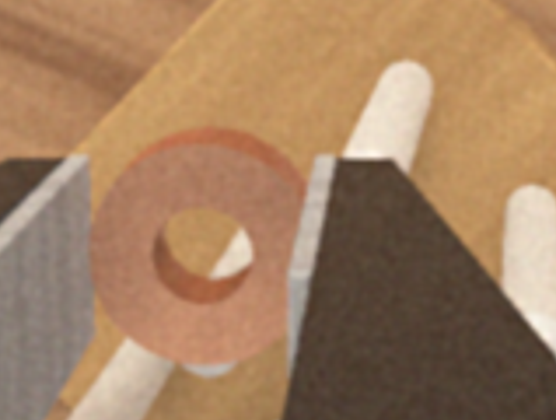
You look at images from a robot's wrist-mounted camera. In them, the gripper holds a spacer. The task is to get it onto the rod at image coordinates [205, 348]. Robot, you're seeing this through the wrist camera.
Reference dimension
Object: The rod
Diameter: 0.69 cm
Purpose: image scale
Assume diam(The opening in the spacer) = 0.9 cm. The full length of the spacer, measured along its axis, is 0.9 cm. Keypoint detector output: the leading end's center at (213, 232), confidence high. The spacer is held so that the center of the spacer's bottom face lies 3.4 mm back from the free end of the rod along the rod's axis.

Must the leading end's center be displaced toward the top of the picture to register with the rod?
No
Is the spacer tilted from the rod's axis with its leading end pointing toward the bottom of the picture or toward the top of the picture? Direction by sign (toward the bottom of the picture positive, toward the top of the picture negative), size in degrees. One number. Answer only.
1
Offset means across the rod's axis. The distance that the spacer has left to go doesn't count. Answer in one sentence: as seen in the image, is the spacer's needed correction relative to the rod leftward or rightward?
Its needed correction is leftward.
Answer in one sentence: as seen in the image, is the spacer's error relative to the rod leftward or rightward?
Its error is rightward.
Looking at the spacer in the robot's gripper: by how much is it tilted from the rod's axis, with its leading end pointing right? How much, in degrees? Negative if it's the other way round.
-4
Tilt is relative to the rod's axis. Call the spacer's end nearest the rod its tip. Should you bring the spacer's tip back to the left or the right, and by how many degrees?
The right, 4°
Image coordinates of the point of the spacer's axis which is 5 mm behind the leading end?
(207, 245)
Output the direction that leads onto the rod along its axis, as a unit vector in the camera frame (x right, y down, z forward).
[0.08, -0.21, 0.98]
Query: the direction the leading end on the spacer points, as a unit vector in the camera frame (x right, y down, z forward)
[0.00, -0.18, 0.98]
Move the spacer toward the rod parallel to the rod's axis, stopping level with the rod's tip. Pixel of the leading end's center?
(219, 223)
